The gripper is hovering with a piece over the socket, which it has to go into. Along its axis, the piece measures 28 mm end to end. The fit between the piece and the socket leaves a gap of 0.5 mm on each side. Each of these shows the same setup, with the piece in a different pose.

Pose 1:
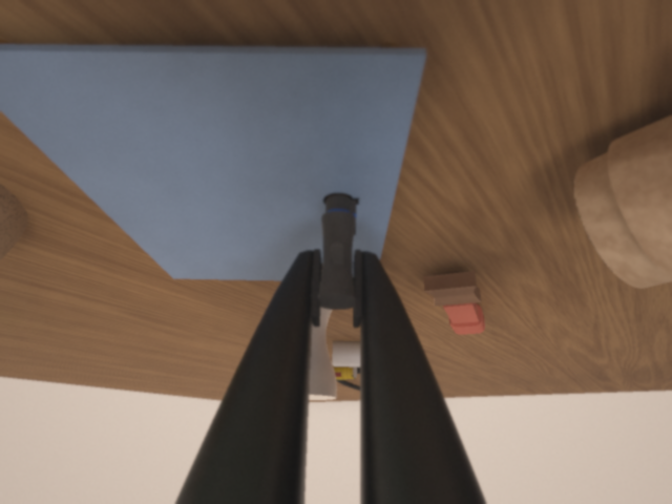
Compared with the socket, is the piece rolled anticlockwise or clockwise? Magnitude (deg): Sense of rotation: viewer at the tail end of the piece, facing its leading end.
0°
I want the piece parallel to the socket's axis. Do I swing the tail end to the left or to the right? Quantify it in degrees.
0°
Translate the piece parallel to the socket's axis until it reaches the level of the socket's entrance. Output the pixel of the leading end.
[338, 201]

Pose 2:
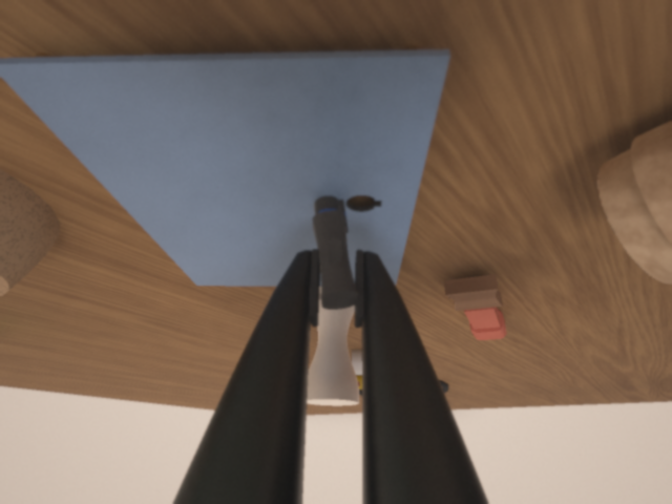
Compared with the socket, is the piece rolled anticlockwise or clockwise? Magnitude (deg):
Clockwise, 2°
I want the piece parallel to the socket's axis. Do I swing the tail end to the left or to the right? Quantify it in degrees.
Left, 8°
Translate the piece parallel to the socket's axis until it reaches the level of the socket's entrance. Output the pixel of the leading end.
[326, 200]
